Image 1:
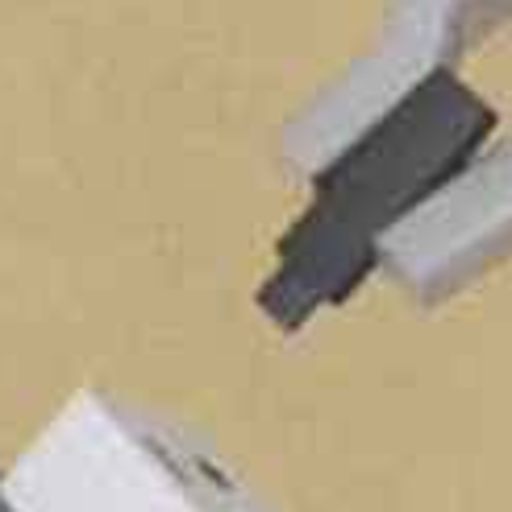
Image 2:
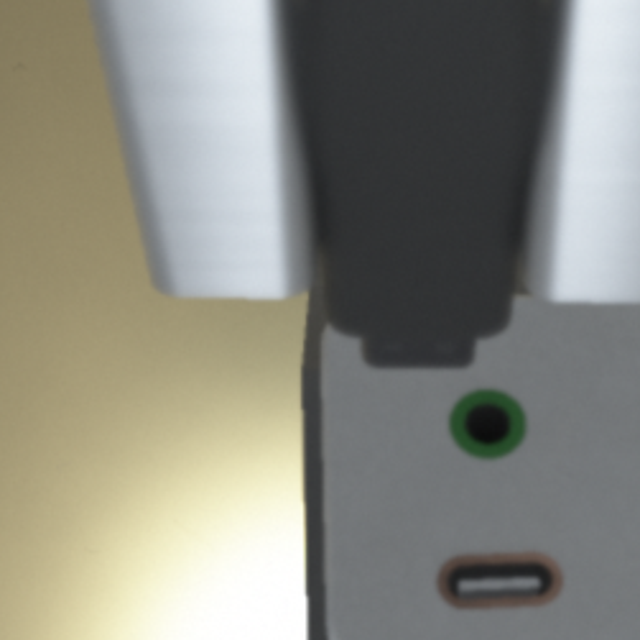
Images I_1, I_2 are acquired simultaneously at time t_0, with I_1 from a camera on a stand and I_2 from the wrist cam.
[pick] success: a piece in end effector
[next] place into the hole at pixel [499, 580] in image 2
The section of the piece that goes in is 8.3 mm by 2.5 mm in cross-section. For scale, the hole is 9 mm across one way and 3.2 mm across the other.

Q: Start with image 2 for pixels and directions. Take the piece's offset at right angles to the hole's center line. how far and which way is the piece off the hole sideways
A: 7.7 mm left
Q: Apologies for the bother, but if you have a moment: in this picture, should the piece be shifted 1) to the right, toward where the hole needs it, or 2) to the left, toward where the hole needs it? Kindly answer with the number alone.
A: 1
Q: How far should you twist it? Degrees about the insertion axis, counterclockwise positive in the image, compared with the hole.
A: +3
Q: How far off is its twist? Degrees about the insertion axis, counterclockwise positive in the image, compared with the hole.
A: -3
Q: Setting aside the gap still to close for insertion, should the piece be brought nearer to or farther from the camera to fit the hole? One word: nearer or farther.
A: nearer
